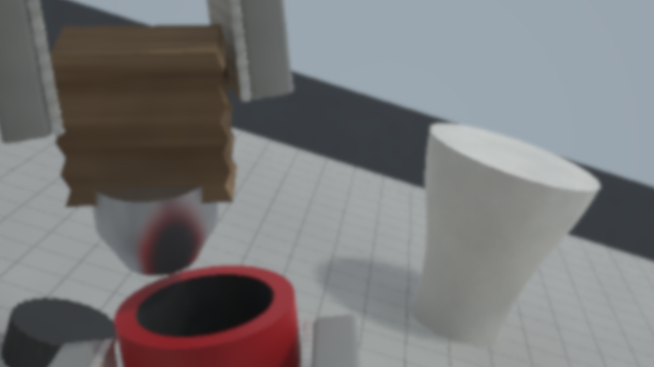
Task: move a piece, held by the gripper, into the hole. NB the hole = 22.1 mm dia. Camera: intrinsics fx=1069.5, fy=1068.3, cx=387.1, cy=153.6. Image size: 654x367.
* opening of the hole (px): (205, 303)
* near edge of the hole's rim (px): (211, 335)
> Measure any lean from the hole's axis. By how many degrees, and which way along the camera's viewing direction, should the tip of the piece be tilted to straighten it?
11° toward the camera
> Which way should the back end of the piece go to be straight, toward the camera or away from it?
Away from the camera, by 11°.
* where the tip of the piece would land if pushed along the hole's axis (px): (165, 277)
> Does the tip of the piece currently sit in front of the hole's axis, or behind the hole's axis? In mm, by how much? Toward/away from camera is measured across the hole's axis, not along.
13.0 mm behind
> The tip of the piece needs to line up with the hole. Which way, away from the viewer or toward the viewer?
toward
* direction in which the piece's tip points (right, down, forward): [-0.01, 0.87, 0.49]
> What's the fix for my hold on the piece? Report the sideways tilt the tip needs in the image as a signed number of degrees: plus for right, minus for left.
3°
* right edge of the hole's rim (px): (273, 291)
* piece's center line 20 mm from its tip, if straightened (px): (143, 142)
